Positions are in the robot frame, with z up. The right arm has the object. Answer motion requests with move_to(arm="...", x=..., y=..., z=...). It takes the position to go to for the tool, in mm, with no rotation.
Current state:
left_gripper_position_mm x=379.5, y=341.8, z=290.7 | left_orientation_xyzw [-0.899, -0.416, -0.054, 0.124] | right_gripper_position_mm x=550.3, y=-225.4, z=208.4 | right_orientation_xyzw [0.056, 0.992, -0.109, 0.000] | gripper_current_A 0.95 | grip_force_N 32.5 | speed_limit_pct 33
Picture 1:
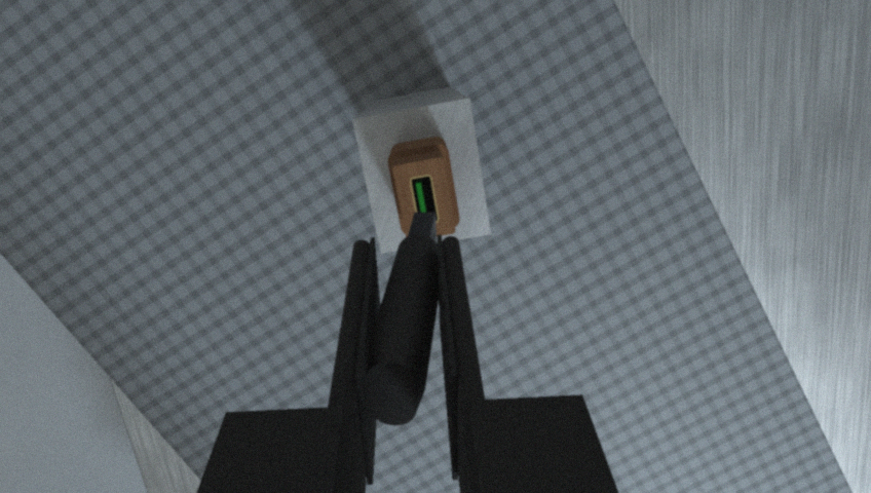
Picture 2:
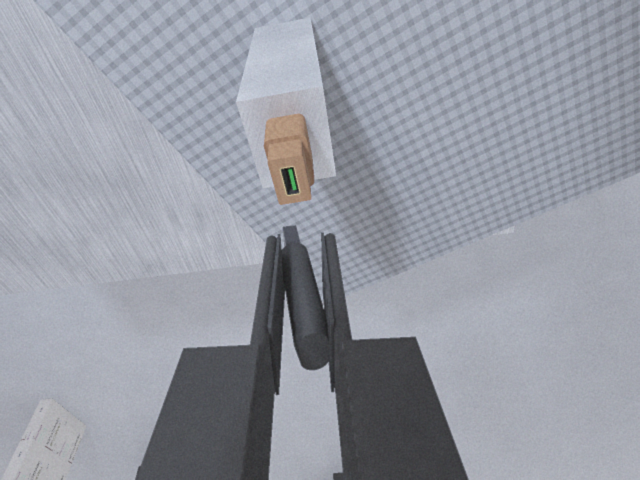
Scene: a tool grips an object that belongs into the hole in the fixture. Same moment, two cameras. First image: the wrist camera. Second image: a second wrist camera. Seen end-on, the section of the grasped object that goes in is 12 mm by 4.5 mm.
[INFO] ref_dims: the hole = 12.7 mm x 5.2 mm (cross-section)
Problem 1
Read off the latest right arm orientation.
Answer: [0.056, 0.992, -0.109, 0.000]
